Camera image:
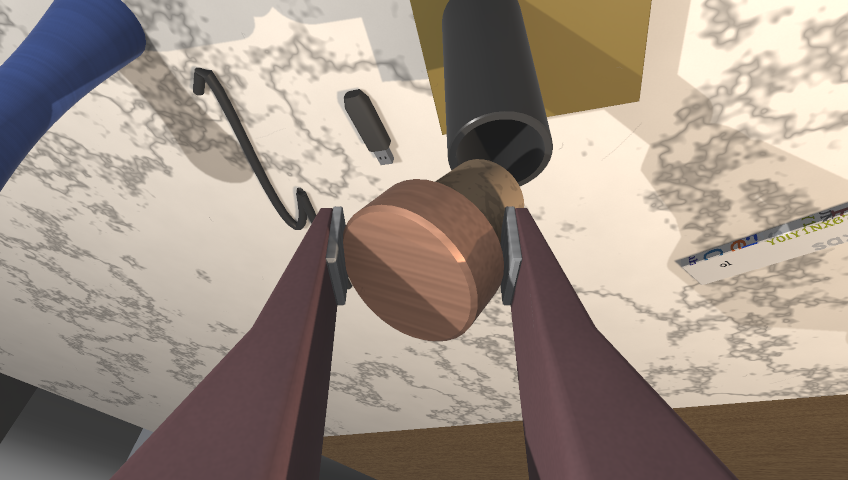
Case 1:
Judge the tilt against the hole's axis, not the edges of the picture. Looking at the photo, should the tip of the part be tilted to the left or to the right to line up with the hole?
To the left.

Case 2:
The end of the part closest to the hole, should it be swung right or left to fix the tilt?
It should be swung left.

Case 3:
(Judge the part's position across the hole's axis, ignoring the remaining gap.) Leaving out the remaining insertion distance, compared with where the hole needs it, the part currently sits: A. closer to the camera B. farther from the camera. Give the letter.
A

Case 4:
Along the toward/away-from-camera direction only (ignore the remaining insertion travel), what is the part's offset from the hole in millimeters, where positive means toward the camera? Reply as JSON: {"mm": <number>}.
{"mm": 1.2}

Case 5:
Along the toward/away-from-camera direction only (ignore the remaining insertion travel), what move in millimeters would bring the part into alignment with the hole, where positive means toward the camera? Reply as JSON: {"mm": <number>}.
{"mm": -1.2}

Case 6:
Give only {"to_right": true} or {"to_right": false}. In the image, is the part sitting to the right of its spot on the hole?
{"to_right": false}

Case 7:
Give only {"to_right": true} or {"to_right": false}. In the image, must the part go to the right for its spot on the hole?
{"to_right": true}

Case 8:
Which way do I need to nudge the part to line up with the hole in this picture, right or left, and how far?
Right, 5.3 mm

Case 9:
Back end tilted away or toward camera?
toward

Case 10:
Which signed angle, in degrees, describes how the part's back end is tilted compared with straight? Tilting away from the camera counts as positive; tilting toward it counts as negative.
-21°

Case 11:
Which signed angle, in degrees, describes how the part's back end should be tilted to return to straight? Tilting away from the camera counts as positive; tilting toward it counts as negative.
+21°
